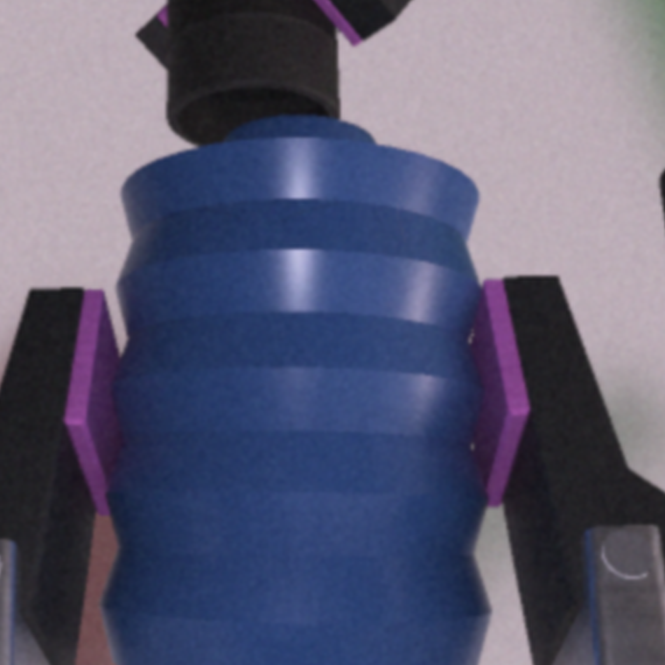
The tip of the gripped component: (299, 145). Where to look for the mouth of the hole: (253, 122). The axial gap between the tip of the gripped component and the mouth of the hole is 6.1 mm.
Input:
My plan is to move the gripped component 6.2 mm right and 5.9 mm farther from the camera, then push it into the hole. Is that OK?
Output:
Not yet. That move goes the wrong way. Tilt the gripped component's rear end 2° right, pivoting on its tip. Shift the gripped component 6.2 mm left and 5.9 mm farther from the camera. Then guide it straight in.
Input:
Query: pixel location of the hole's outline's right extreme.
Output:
(329, 120)
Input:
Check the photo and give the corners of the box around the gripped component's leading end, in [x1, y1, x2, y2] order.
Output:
[224, 115, 375, 171]
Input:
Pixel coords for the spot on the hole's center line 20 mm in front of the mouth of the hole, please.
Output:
(255, 260)
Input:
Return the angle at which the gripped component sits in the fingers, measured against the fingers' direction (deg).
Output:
28°
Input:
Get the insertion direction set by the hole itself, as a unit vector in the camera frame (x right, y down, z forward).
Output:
[-0.02, -0.97, 0.25]
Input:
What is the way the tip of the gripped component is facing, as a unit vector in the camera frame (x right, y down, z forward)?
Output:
[0.02, -0.98, 0.22]
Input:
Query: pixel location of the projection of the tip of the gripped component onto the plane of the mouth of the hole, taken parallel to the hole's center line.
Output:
(298, 102)
